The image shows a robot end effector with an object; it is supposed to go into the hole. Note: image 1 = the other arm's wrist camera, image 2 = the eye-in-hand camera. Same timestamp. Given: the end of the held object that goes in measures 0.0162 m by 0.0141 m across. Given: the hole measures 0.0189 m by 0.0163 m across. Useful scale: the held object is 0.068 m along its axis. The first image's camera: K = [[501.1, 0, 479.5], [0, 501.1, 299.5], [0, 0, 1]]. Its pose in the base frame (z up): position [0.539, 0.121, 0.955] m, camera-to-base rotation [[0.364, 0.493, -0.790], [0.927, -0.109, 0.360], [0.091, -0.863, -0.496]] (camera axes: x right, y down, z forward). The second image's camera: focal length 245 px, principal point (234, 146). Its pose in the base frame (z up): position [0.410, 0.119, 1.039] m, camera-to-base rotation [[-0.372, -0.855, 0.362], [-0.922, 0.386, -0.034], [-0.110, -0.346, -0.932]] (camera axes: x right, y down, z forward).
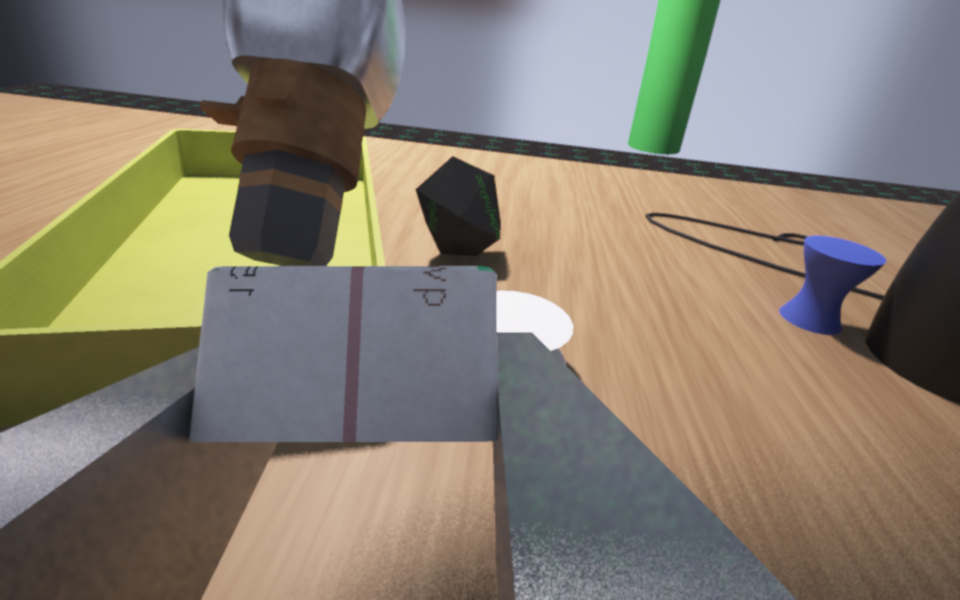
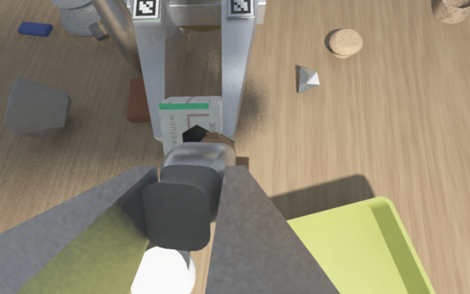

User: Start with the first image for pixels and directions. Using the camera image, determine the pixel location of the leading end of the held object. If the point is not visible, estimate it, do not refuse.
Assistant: (280, 261)

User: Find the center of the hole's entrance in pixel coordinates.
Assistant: (364, 300)

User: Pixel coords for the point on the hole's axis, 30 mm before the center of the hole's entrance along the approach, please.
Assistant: (372, 126)

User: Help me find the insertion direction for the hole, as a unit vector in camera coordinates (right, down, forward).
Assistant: [0.00, 0.98, -0.19]

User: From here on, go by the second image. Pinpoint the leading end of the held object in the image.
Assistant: (222, 147)

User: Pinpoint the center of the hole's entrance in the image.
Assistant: (197, 141)

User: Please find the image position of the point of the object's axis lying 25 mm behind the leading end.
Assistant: (211, 163)

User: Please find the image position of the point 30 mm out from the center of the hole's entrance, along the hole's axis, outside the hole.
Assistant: (187, 163)

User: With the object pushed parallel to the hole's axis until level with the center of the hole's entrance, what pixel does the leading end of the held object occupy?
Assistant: (222, 142)

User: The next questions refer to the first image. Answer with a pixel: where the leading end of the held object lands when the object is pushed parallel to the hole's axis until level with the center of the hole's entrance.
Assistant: (277, 302)

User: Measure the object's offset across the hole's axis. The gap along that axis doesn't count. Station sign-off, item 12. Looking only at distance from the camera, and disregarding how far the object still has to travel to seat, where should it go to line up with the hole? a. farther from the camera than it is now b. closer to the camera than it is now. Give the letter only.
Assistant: b

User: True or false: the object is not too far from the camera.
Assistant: False

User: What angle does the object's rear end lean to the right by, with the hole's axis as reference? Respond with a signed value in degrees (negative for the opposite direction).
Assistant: 5.9

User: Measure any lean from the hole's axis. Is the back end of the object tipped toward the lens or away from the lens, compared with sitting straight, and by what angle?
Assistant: Toward the lens, 5.8°

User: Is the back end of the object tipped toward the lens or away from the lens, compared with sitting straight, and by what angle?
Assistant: Toward the lens, 5.8°
